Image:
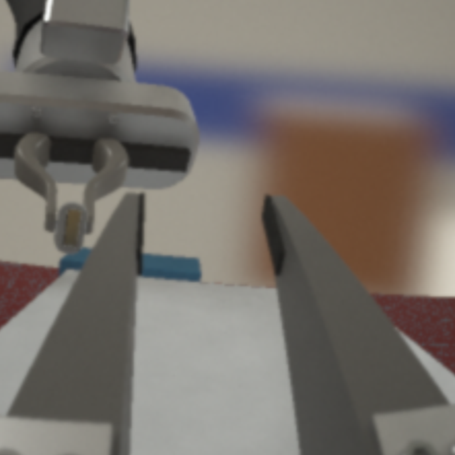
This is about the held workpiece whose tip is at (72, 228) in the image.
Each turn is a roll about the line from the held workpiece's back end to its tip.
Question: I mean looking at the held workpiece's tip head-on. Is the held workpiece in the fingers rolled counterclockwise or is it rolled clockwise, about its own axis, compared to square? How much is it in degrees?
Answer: Clockwise, 5°

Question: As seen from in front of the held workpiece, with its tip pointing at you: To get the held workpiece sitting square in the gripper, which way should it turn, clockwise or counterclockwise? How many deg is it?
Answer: Counterclockwise, 5°
